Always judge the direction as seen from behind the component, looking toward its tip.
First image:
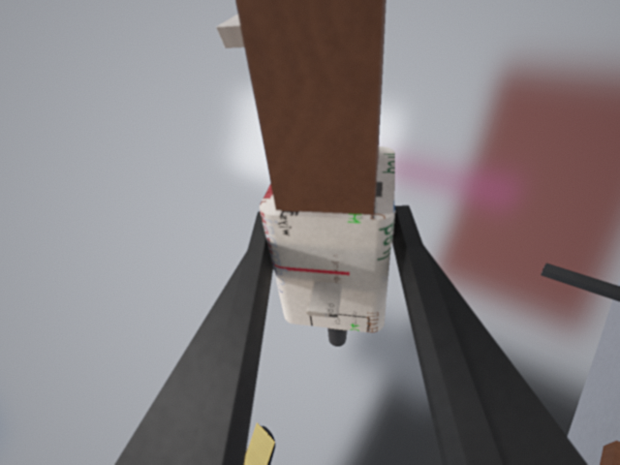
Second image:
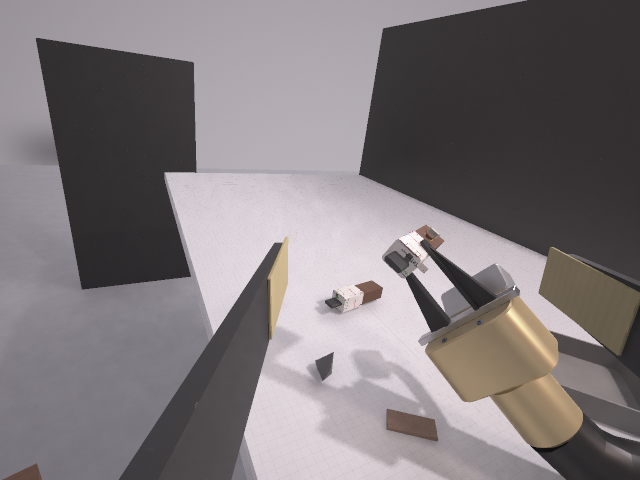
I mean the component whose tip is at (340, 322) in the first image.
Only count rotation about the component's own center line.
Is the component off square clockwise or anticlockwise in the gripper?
Clockwise
